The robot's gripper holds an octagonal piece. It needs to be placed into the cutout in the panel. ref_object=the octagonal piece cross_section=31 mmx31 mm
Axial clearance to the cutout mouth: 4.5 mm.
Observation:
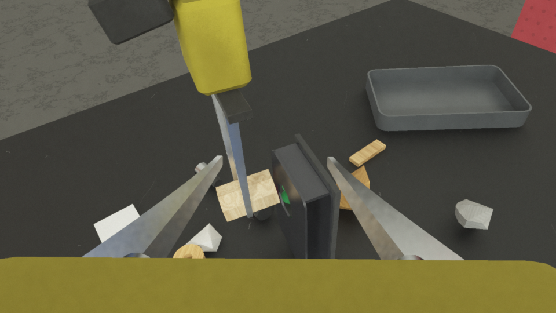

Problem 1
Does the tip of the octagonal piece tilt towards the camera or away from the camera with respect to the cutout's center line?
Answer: Towards
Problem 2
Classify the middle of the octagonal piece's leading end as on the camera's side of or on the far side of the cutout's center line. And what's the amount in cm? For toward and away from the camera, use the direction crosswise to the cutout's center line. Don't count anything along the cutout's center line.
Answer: Unclear from this view: probably between 0.10 cm to the camera's side and 1.60 cm to the far side. A closer look or another angle would help.
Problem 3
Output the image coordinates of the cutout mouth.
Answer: (284, 200)
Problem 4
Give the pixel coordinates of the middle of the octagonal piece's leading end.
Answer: (273, 185)
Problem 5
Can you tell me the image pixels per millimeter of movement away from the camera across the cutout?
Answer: 0.2
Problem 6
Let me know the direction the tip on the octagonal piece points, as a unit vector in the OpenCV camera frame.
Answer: [0.94, -0.33, 0.08]
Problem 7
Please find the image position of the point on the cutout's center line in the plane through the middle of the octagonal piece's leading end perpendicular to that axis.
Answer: (279, 202)
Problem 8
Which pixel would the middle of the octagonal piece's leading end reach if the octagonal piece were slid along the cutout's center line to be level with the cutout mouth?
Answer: (278, 184)
